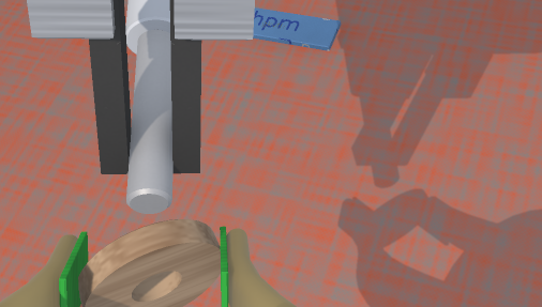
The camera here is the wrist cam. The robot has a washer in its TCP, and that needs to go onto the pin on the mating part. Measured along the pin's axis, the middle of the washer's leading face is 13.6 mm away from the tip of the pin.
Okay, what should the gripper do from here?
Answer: Swing the washer's back end 21° left, pivoting on its leading end. Move the washer 3.0 mm to the near side. Then slide it straight on.
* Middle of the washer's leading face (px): (147, 262)
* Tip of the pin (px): (149, 204)
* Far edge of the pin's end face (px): (148, 214)
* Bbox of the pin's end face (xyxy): [129, 193, 168, 214]
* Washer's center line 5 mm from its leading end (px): (154, 280)
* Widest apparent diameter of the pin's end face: 38 px
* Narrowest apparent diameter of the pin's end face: 20 px
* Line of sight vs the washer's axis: 63°
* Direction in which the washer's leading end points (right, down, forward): [-0.43, -0.69, 0.59]
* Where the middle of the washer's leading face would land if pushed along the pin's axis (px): (150, 210)
